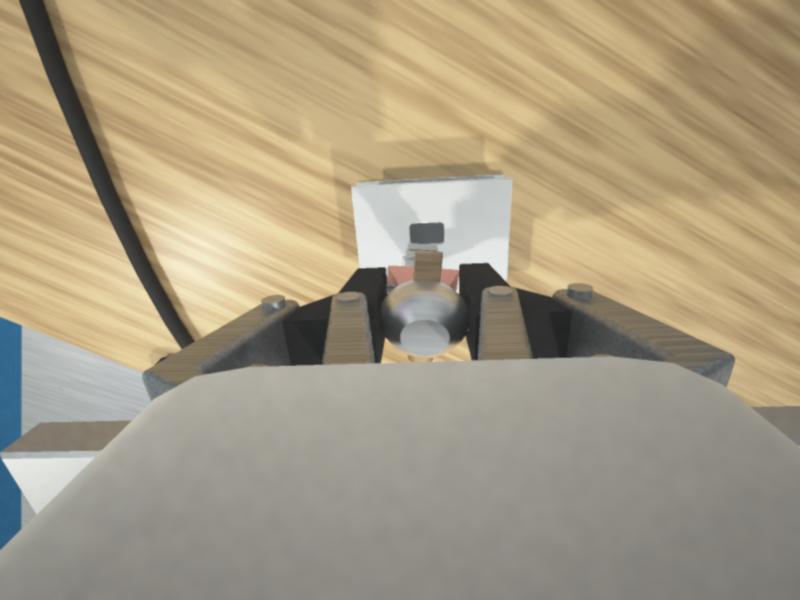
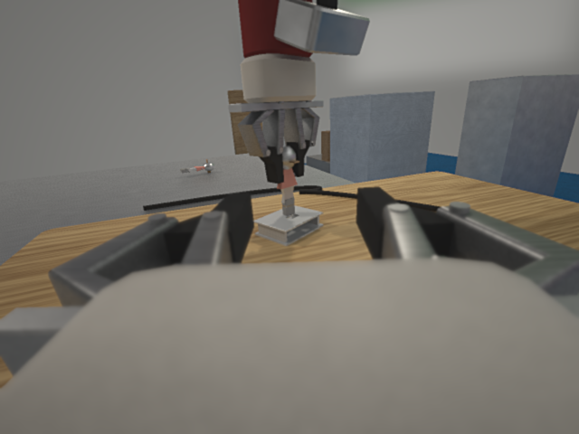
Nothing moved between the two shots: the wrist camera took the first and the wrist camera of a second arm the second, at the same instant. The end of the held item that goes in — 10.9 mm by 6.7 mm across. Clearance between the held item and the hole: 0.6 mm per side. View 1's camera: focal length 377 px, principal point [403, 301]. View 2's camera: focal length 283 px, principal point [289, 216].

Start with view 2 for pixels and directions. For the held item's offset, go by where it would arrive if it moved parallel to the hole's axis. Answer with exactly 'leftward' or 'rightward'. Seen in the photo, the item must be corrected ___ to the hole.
rightward

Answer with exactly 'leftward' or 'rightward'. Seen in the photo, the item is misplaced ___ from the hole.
leftward

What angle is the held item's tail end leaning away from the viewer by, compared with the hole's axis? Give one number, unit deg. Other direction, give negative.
0

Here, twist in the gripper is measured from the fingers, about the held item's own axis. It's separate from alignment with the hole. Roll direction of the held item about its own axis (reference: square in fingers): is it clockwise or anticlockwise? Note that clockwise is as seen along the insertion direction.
Clockwise

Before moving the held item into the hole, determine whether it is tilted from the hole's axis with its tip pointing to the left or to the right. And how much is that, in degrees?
0°

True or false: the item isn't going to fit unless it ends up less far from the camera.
True

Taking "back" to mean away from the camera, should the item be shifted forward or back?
forward

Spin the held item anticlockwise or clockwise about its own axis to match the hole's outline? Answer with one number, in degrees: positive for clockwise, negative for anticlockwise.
-6

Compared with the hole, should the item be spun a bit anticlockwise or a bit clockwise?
anticlockwise

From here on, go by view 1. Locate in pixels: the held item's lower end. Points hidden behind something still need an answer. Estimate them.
[421, 252]

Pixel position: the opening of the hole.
[427, 234]

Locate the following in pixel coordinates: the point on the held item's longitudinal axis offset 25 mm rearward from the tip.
[422, 276]

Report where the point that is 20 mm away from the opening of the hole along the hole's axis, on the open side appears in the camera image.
[428, 249]

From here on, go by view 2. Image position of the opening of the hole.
[292, 216]

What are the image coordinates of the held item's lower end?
[288, 213]

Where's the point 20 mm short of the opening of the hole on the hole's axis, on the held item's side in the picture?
[291, 196]

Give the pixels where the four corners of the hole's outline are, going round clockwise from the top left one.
[285, 217], [293, 213], [299, 215], [291, 219]

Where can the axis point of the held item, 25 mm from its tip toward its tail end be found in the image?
[287, 188]

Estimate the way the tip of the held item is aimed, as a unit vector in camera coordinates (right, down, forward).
[0.06, 0.93, 0.36]

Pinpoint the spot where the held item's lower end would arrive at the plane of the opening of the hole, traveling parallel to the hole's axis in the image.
[288, 214]

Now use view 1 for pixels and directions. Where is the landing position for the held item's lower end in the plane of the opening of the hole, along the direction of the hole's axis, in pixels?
[421, 252]
